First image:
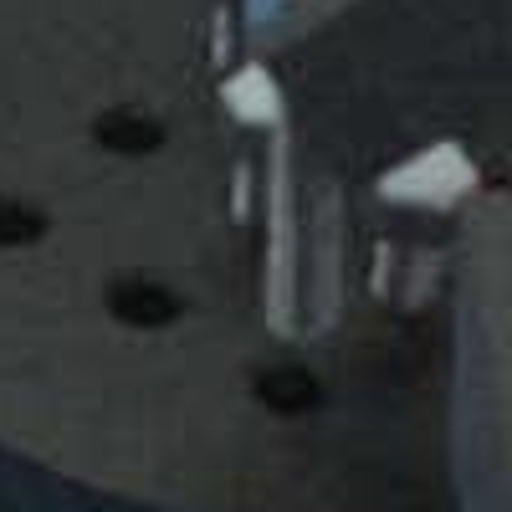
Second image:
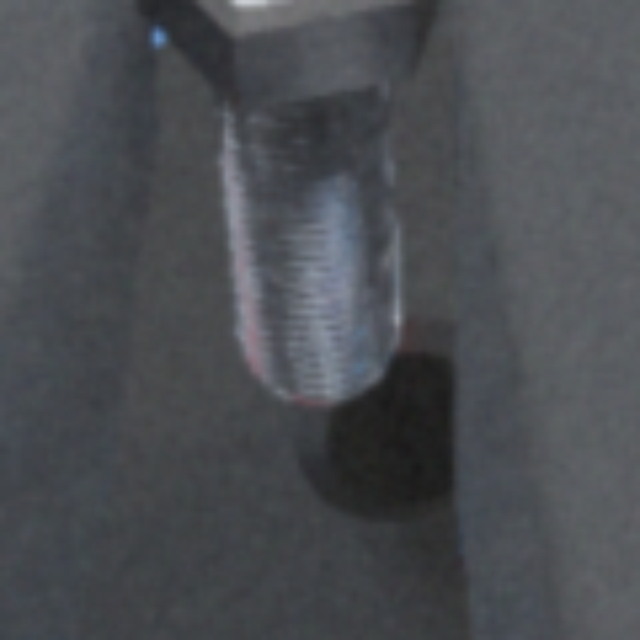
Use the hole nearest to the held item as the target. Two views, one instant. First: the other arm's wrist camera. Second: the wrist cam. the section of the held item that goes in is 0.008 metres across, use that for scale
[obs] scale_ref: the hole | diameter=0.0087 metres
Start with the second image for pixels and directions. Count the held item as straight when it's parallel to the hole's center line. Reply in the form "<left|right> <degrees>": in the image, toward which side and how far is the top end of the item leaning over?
right 14

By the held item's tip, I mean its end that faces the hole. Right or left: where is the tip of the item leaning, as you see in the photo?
left

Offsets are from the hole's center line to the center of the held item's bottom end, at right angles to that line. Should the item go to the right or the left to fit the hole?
It should go to the right.
